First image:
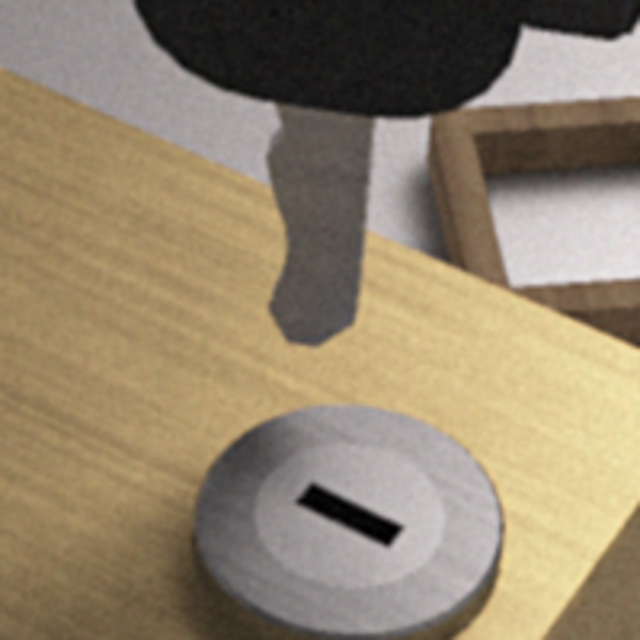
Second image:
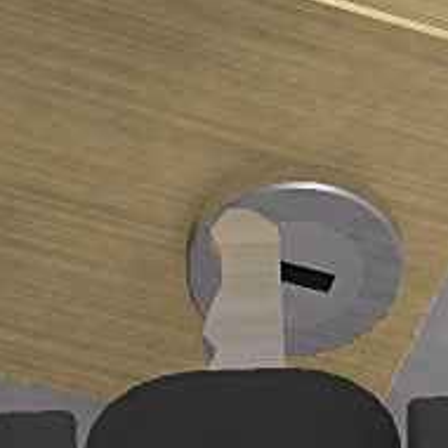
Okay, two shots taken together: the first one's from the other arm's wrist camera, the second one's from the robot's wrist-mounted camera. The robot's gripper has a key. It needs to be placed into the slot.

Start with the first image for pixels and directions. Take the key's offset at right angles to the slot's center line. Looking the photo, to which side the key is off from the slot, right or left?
Left
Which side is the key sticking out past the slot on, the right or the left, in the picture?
left
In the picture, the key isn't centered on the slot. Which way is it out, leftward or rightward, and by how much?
Leftward, 4.1 mm
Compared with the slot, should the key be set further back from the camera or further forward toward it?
Further forward
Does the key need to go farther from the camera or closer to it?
Closer to the camera, by 11.8 mm.
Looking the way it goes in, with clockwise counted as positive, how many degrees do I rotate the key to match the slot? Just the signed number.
+20
